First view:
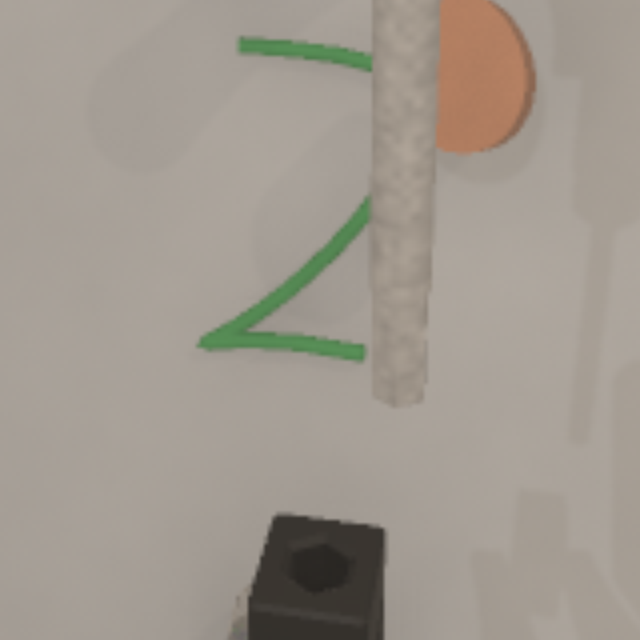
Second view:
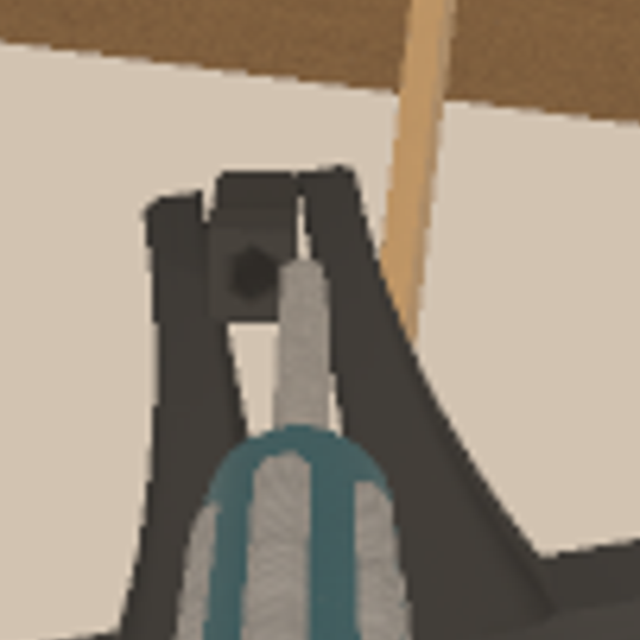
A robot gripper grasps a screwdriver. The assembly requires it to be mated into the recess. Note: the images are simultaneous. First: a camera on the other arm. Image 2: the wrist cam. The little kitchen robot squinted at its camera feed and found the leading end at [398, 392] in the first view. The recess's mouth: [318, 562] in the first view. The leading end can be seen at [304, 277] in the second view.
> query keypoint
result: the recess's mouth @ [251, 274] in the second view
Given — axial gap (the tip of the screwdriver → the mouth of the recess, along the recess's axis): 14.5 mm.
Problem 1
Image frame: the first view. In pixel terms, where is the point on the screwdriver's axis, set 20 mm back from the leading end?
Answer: [403, 169]
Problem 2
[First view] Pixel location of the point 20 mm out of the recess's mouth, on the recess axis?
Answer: [316, 359]
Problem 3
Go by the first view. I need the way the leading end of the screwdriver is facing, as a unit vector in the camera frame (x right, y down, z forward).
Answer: [0.01, 0.92, 0.39]
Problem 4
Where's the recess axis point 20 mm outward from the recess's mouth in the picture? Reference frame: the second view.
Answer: [245, 337]
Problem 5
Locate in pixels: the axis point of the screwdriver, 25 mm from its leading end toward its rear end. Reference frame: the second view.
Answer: [302, 364]
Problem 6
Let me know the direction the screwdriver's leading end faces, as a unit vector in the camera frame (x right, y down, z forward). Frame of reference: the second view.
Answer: [0.01, -0.07, 1.00]
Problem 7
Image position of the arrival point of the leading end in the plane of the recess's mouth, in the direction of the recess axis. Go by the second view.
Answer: [305, 235]
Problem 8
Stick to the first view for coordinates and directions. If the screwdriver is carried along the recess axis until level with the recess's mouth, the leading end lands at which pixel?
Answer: [395, 533]
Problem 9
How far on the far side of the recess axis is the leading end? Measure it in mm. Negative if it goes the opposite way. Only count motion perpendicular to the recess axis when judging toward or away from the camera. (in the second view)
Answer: -5
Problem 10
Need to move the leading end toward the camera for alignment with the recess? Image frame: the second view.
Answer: no
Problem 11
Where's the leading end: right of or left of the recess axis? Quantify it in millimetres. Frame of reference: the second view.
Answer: 5 mm right
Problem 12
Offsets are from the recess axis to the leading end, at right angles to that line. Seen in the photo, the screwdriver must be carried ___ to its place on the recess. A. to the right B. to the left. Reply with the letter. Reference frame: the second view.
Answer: B
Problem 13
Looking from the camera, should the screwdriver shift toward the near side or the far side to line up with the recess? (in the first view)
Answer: Near side
